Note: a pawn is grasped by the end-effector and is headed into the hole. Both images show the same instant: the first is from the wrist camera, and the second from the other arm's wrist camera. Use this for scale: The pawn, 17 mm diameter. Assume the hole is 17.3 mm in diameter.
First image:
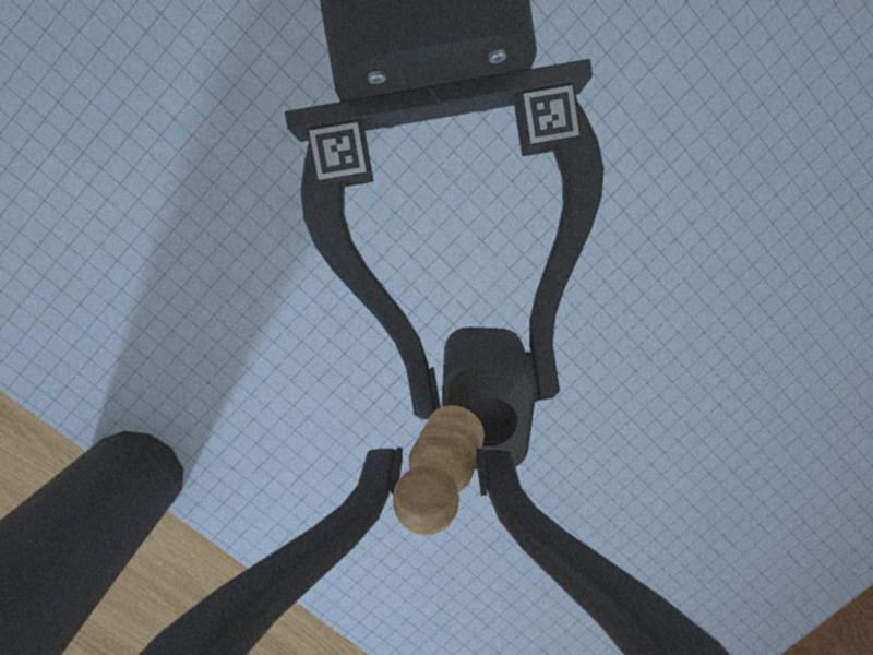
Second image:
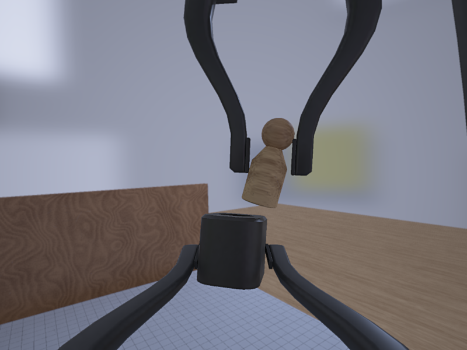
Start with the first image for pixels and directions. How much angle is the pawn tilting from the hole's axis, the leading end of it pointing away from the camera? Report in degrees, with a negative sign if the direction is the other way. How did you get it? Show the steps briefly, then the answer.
Leading end at (455, 431)
30 mm back along its center line: (429, 491)
If it were straight, that would be at (457, 505)
The difference has a component of 13.4 px towards the camera
At about 3.38 px/mm, that's 13.4 / 3.38 = 4.0 mm
Its rear end leans asin(4.0 / 30) = 8° that way, so its leading end points away from the camera
Answer: 8
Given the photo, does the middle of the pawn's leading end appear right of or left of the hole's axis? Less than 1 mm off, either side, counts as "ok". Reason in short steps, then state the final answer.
Leading end at (455, 431), hole at (488, 422)
Gap along the axis ≈ 6.4 mm
Pushed straight in, it lands at (454, 419)
Its miss has a component of 34.0 px left
Scale that way ≈ 3.32 px/mm
Offset = 34.0 / 3.32 = 10.2 mm
Answer: left
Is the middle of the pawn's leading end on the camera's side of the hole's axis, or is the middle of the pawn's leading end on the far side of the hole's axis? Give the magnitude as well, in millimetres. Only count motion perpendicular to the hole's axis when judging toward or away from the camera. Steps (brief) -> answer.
The first image: leading end at (455, 431), hole at (488, 422)
The second image: leading end at (258, 203), hole at (236, 214)
Let g be the gap along the axis, d the offset away from the first image's camera, and s the offset to the right in the first image
s ≈ -10.2 mm
In the first image it looks 1.3 mm out along the axis: 0.56 g + 0.83 d + 0.05 s = 1.3
In the second image it looks 6.3 mm out along the axis: 1.0 g + 0.05 d = 6.3
Solving: g = 6.4 mm, d = -2.1 mm
Answer: camera's side, 2.1 mm
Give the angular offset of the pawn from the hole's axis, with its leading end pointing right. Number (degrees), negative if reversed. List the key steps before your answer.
Leading end at (455, 431)
30 mm back along its center line: (429, 491)
If it were straight, that would be at (457, 505)
The difference has a component of 26.5 px left
At about 4.24 px/mm, that's 26.5 / 4.24 = 6.2 mm
Its rear end leans asin(6.2 / 30) = 12° that way, so its leading end points right
Answer: 12
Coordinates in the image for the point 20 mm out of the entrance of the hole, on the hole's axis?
(495, 464)
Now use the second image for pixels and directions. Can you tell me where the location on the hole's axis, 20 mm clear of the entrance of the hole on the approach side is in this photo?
(238, 173)
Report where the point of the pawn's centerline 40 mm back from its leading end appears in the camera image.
(281, 120)
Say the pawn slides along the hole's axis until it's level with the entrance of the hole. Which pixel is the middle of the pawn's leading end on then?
(257, 216)
